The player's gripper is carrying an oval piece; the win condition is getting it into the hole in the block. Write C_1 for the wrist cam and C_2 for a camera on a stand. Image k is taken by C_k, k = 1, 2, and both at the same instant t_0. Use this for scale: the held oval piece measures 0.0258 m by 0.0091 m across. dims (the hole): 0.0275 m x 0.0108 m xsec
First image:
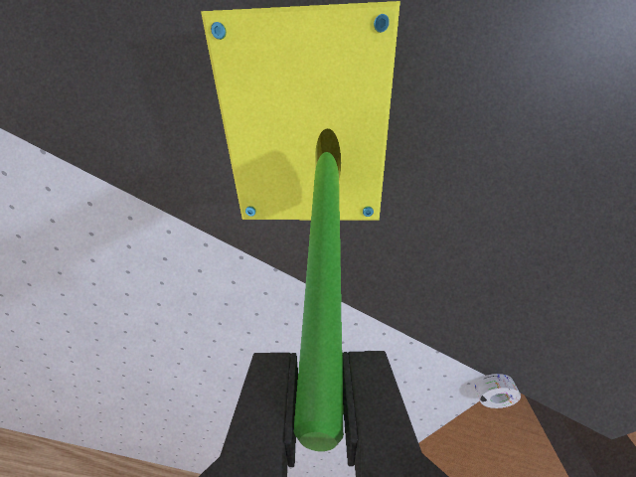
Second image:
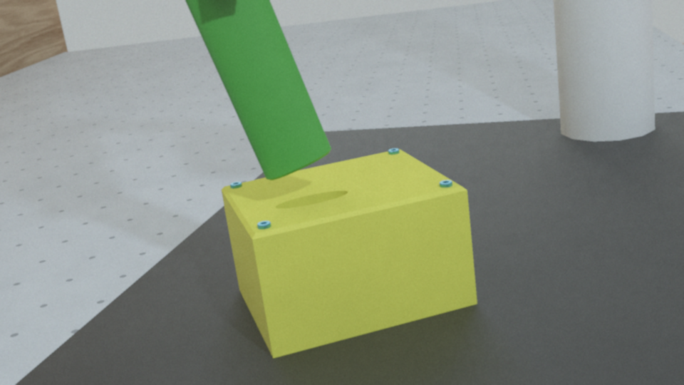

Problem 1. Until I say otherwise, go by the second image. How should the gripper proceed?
Tilt the oval piece's rear end 13.9° right and 4.2° farther from the camera, pivoting on its tip. Shift the oval piece 2.5 mm right and 0.6 mm farther from the camera. Then slide it straight in.
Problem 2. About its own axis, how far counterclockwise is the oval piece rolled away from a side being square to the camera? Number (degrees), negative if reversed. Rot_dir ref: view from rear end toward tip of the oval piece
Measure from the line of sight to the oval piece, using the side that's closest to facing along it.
6.5
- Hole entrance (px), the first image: (327, 163)
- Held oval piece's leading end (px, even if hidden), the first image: (326, 181)
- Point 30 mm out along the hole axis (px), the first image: (324, 193)
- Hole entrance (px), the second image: (312, 199)
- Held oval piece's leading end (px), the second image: (300, 166)
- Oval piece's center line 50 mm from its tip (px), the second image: (243, 36)
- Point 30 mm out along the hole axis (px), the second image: (300, 119)
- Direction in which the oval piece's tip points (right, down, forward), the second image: [0.36, 0.85, 0.38]
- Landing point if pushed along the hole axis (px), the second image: (305, 200)
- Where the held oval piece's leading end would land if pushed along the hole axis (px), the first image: (328, 169)
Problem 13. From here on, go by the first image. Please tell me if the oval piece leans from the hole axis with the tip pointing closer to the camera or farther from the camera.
Closer
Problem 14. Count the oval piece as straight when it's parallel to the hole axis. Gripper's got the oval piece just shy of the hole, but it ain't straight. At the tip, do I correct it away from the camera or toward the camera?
Away
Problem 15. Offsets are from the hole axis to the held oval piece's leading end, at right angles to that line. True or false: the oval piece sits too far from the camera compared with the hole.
True
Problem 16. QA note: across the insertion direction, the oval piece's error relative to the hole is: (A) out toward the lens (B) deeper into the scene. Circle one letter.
B
